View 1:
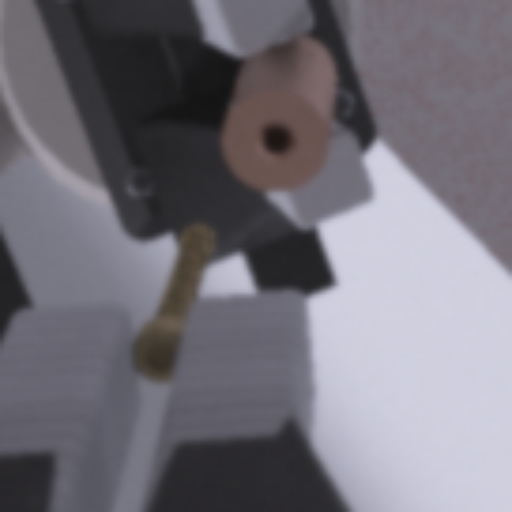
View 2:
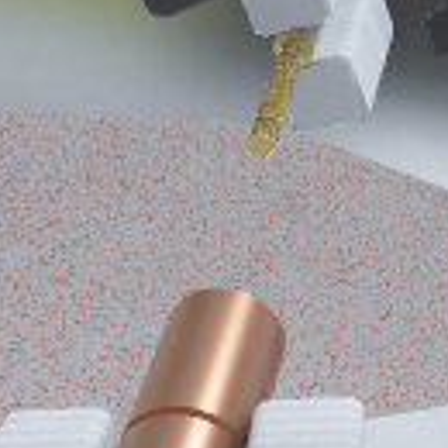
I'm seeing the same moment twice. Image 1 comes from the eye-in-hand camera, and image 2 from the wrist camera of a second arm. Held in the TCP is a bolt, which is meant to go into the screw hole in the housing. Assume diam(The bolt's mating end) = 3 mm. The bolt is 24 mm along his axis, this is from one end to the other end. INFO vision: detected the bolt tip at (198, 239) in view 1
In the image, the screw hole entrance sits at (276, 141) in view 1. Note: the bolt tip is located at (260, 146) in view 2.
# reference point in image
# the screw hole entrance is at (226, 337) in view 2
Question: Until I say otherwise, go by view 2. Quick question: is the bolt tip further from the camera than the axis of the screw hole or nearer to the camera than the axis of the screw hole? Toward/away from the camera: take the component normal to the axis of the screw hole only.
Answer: Nearer
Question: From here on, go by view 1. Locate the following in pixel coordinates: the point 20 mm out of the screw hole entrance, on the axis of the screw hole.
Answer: (262, 211)
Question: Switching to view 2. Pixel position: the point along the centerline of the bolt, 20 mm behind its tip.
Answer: (291, 56)
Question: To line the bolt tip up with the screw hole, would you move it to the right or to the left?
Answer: Right
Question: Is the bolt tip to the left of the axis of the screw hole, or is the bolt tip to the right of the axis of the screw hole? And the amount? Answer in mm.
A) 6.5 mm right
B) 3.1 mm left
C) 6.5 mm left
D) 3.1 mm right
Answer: B
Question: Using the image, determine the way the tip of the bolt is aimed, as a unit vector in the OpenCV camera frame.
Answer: [-0.07, 0.49, -0.87]
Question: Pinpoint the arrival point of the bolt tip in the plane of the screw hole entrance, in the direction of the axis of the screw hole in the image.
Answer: (206, 290)
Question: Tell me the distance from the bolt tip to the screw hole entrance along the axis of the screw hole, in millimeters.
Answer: 25.5 mm
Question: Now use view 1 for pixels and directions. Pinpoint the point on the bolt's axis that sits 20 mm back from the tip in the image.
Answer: (168, 333)
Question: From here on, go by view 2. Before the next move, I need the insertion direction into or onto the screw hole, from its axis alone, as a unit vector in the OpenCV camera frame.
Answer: [-0.08, 0.49, -0.87]
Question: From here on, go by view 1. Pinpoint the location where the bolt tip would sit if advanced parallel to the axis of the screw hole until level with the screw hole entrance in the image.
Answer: (224, 146)
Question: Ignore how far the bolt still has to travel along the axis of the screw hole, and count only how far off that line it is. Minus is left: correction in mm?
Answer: 5.1 mm
